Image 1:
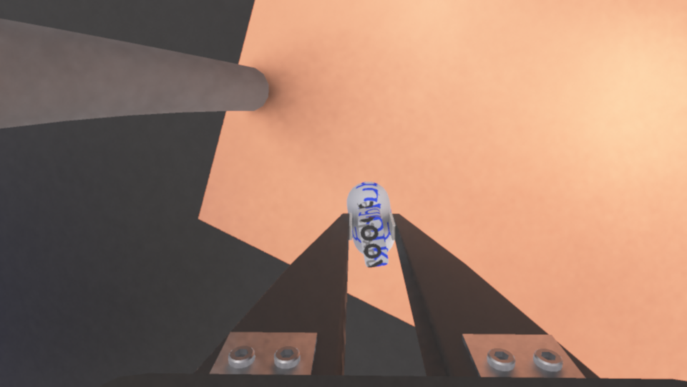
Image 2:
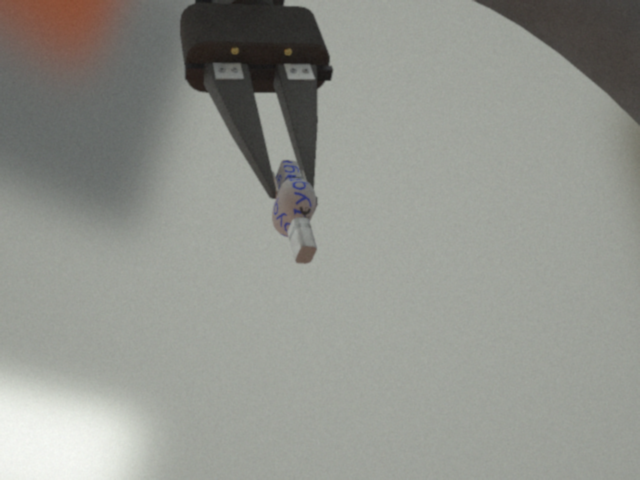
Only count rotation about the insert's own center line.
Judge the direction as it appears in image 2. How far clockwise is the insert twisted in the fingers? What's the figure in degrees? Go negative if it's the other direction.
10
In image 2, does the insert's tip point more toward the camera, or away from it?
Toward
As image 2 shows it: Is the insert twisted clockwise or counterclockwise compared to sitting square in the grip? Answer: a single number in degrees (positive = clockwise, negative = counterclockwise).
10
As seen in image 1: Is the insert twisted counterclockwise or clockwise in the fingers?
Counterclockwise
